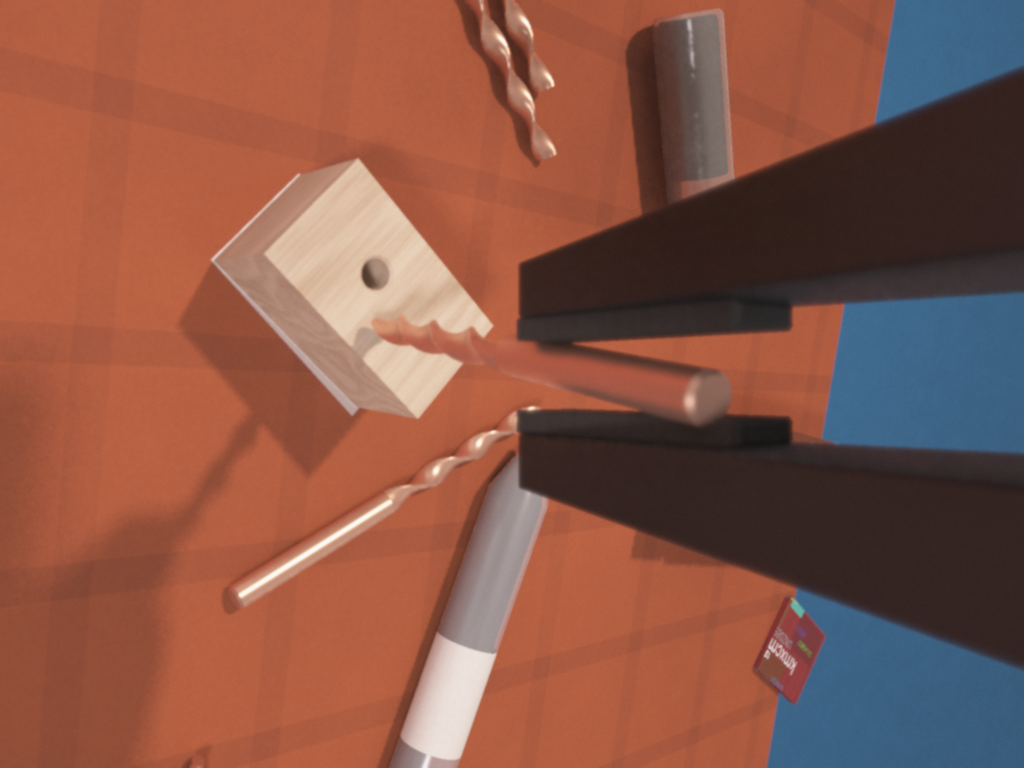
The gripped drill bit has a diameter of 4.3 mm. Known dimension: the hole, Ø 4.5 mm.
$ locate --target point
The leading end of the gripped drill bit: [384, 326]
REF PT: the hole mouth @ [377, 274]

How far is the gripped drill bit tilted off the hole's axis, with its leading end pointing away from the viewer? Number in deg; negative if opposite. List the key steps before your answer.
Leading end at [384, 326]
50 mm back along its center line: [579, 369]
If it were straight, that would be at [648, 334]
The difference has a component of 64.2 px toward the viewer
At about 8.05 px/mm, that's 64.2 / 8.05 = 8.0 mm
Its back end leans asin(8.0 / 50) = 9° that way, so its leading end points away from the viewer
Answer: 9
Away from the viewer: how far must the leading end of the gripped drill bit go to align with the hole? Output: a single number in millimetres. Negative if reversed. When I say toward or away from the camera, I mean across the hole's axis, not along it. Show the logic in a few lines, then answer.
Leading end at [384, 326], hole at [377, 274]
Gap along the axis ≈ 2.8 mm
Pushed straight in, it lands at [375, 325]
Its miss has a component of 3.7 px toward the viewer
Scale that way ≈ 6.37 px/mm
Offset = 3.7 / 6.37 = 0.6 mm
Answer: 0.6
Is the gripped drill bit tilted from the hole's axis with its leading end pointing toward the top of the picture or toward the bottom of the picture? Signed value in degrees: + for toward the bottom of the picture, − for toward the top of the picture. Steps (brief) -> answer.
Leading end at [384, 326]
50 mm back along its center line: [579, 369]
If it were straight, that would be at [648, 334]
The difference has a component of 30.4 px toward the bottom of the picture
At about 11.03 px/mm, that's 30.4 / 11.03 = 2.8 mm
Its back end leans asin(2.8 / 50) = 3° that way, so its leading end points toward the top of the picture
Answer: -3
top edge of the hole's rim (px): [376, 258]
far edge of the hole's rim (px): [391, 274]
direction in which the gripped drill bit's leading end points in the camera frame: [-0.47, -0.13, 0.87]
